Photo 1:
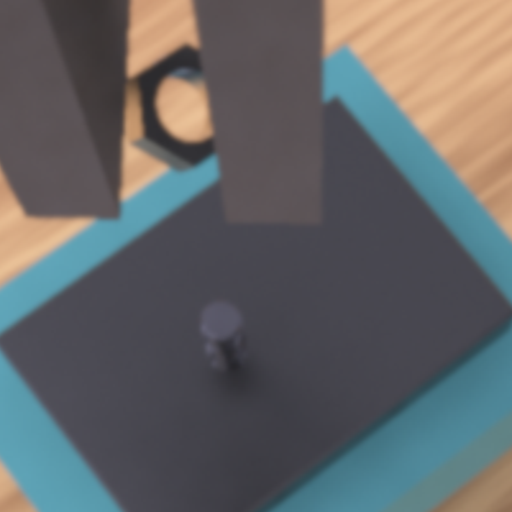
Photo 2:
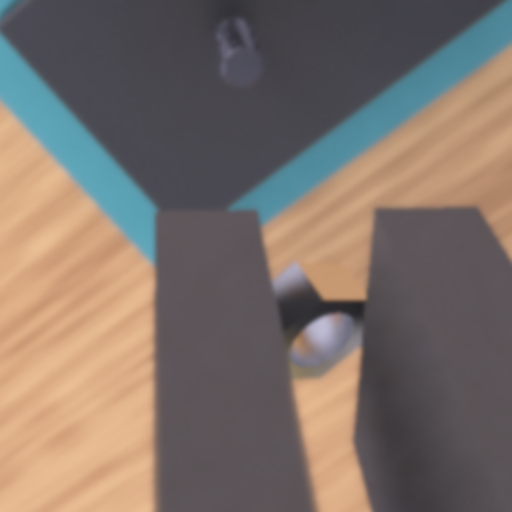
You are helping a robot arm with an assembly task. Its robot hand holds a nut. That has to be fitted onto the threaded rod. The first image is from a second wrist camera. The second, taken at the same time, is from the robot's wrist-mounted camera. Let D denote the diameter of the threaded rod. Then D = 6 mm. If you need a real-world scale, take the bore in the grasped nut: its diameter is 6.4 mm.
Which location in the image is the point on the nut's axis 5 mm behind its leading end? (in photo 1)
(190, 105)
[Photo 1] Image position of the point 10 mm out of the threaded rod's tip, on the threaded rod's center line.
(215, 296)
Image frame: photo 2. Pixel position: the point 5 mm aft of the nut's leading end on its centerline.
(321, 340)
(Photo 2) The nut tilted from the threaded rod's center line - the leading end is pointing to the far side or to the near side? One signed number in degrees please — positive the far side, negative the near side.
-23.6
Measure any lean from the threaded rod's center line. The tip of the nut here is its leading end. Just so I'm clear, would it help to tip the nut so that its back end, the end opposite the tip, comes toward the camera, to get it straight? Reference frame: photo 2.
Yes
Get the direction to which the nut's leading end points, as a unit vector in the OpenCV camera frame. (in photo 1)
[-0.42, -0.12, 0.90]
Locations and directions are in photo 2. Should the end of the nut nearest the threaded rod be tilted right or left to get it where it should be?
right
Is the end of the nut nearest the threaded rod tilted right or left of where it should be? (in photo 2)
left
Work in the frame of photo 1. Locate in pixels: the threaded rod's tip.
(220, 319)
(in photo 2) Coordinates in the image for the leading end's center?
(293, 301)
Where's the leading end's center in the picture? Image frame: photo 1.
(174, 113)
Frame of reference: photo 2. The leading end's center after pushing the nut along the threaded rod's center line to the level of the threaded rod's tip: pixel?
(242, 79)
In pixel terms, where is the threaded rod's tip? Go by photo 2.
(242, 68)
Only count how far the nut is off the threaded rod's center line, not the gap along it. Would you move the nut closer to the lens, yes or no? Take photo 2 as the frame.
Yes
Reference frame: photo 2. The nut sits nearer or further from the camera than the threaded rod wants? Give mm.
Further, 1.6 mm.
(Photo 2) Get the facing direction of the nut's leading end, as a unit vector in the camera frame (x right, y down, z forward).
[-0.42, -0.68, 0.60]
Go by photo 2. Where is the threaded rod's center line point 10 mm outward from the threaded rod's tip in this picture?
(247, 90)
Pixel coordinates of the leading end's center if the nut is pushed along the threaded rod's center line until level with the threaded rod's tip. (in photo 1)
(220, 330)
